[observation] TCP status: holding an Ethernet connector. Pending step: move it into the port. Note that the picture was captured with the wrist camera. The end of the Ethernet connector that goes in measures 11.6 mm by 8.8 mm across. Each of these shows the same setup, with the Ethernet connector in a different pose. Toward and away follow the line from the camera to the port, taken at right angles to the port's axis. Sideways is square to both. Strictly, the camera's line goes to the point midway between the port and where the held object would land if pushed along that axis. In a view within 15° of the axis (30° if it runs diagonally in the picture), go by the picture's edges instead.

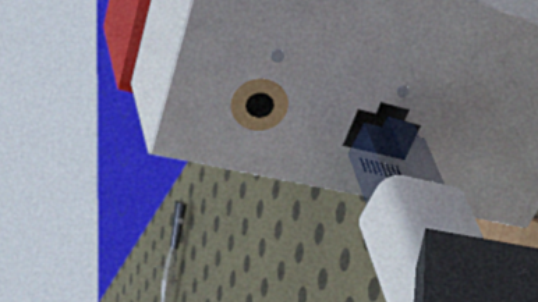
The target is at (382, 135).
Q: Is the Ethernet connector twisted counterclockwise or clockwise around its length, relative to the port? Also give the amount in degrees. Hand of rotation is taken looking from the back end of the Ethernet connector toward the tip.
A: 0.7 deg clockwise
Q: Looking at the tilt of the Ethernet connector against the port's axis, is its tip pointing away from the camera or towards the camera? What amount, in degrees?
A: 5.2 deg towards
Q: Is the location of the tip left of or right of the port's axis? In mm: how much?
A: 0 mm
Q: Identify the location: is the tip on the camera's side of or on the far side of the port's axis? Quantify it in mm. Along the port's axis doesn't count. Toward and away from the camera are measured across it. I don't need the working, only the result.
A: 0 mm

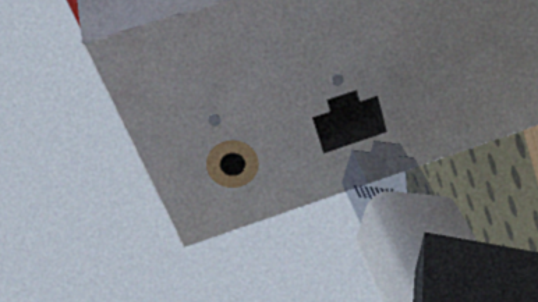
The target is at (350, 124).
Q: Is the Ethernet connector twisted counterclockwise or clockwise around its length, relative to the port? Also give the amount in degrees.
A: 29.1 deg clockwise
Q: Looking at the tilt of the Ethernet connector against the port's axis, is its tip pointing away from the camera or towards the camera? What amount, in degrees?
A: 7.7 deg towards
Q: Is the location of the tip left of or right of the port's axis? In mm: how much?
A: 0 mm
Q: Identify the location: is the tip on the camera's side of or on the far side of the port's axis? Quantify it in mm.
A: 4 mm to the far side

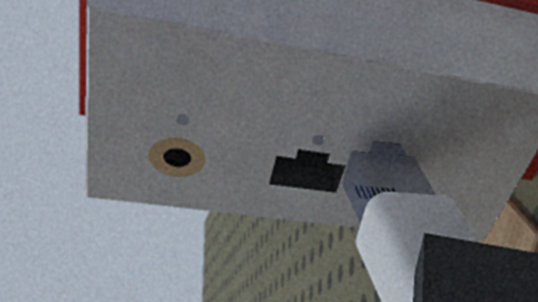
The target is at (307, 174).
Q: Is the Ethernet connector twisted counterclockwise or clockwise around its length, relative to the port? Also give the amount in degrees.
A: 1.6 deg clockwise
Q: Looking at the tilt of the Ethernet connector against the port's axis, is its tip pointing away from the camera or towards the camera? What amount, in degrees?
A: 10.1 deg away
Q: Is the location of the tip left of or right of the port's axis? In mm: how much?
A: 12 mm right
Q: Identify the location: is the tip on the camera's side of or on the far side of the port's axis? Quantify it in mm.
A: 3 mm to the camera's side

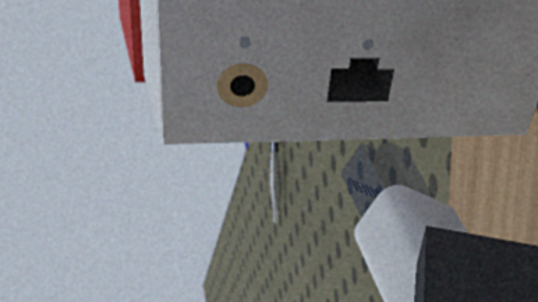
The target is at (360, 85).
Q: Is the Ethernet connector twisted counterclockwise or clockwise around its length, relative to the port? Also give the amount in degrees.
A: 27.1 deg clockwise
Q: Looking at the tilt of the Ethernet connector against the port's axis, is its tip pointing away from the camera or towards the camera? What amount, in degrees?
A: 5.1 deg away
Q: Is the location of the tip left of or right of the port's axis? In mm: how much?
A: 3 mm left
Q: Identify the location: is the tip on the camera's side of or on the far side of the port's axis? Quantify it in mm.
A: 1 mm to the camera's side

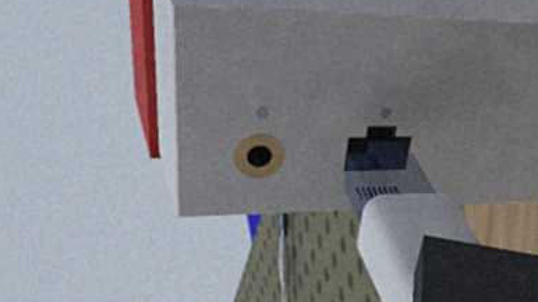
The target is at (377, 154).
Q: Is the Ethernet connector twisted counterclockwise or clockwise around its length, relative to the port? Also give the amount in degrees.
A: 1.2 deg clockwise
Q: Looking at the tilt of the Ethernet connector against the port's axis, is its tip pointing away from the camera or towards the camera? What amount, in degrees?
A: 0.0 deg
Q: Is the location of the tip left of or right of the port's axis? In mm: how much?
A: 1 mm left
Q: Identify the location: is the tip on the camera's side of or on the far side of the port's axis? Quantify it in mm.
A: 5 mm to the camera's side

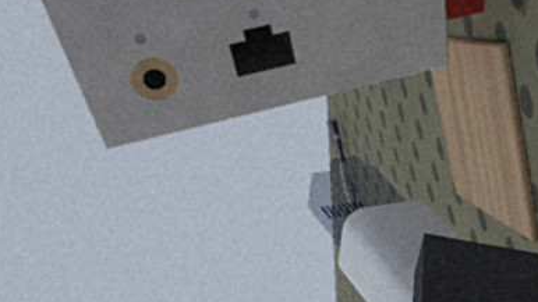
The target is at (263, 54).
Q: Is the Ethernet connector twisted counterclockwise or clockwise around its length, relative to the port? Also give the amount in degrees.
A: 16.8 deg clockwise
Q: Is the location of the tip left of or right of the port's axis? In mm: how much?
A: 3 mm right

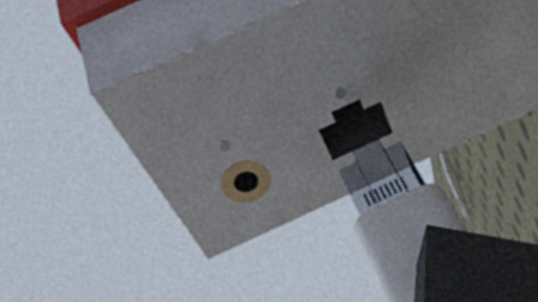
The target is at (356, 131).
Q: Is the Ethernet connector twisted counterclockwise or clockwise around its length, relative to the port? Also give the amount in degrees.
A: 0.0 deg
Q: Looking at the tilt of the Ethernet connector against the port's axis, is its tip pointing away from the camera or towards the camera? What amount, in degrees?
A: 0.3 deg towards
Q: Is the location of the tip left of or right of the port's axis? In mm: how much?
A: 0 mm
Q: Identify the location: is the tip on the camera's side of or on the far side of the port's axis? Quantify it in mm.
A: 0 mm

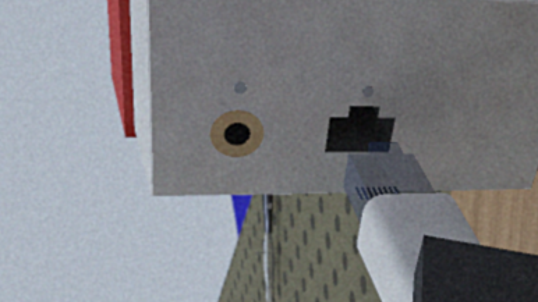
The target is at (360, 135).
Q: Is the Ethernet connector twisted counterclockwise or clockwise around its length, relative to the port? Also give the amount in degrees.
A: 0.0 deg
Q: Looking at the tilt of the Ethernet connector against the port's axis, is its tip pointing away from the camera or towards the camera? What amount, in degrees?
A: 0.0 deg
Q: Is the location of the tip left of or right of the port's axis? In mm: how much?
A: 0 mm
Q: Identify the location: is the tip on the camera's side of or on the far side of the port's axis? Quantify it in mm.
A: 0 mm
